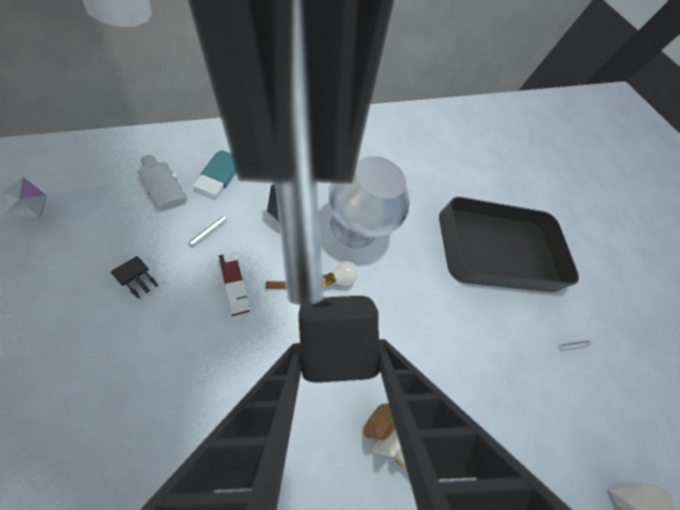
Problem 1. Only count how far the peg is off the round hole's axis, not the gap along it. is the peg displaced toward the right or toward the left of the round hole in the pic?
toward the left
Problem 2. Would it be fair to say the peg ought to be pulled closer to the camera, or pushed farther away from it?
pushed
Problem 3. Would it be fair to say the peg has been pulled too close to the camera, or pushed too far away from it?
pulled
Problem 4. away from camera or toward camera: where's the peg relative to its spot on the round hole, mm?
toward camera, 60.3 mm
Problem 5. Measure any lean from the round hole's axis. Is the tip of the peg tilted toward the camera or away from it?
away
